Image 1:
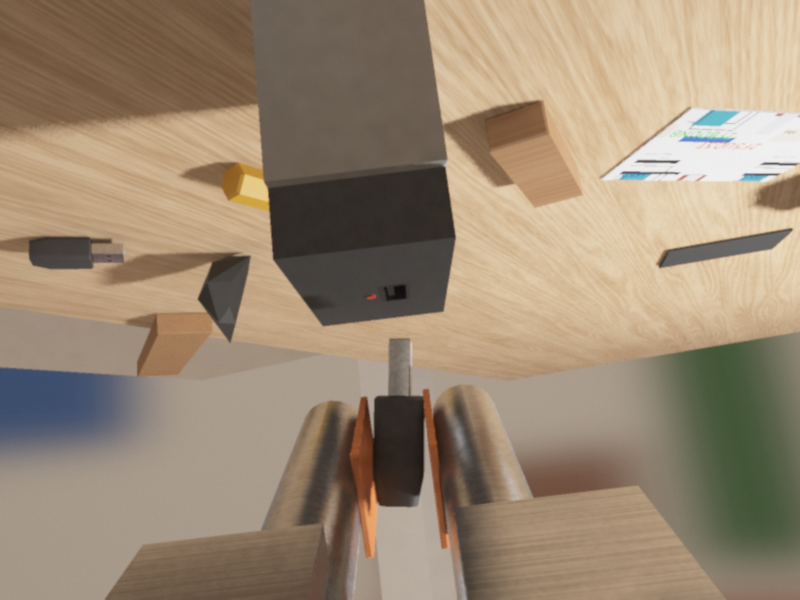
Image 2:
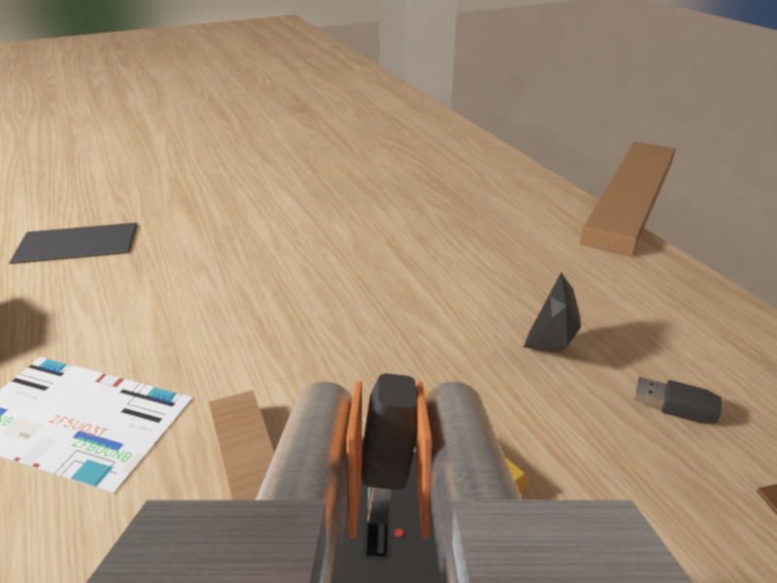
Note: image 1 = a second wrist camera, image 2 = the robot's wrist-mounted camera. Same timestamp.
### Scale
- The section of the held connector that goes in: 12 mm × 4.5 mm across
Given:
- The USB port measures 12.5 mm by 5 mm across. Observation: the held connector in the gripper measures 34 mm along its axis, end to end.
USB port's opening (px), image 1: [395, 293]
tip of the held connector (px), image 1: [400, 340]
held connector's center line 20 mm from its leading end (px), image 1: [399, 434]
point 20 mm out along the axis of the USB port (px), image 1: [405, 383]
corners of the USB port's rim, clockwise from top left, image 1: [382, 287], [405, 284], [406, 298], [385, 301]
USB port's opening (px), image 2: [377, 533]
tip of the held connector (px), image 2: [377, 504]
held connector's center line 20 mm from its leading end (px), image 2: [388, 440]
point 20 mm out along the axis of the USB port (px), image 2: [376, 480]
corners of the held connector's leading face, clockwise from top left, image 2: [368, 484], [386, 485], [386, 525], [367, 523]
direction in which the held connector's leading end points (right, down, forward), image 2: [-0.13, 0.87, 0.48]
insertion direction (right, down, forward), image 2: [0.00, 0.82, 0.58]
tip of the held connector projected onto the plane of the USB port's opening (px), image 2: [377, 530]
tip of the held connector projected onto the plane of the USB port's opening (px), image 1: [395, 293]
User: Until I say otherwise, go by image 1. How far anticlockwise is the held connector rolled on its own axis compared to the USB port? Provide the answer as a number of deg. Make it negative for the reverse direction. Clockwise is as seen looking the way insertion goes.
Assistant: +1.4
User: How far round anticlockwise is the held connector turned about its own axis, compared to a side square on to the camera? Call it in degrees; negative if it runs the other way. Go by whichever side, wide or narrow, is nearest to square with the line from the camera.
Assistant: +2.7
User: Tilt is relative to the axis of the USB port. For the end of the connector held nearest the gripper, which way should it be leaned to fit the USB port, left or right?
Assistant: right
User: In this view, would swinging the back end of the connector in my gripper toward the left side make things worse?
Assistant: Yes
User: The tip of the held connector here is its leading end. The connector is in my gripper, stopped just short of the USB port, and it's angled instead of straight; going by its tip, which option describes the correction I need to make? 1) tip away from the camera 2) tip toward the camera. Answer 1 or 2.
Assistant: 1
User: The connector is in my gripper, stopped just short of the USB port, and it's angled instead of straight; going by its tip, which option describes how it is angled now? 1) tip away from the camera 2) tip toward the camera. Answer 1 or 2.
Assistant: 2
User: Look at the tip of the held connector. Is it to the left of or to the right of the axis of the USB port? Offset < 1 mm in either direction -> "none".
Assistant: none
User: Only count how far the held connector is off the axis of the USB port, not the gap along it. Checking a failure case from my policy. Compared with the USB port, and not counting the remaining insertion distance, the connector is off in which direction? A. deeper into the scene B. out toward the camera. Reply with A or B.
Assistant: A
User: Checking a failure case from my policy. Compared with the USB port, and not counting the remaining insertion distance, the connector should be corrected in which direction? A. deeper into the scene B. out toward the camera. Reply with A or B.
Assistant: B
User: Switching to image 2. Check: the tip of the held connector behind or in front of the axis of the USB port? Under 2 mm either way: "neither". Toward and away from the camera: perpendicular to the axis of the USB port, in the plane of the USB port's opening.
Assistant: neither
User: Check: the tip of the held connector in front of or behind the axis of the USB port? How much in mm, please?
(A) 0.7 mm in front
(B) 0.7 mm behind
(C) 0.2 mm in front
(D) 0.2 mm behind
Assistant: B
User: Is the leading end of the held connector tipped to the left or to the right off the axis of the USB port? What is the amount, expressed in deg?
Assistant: 7.9 deg left
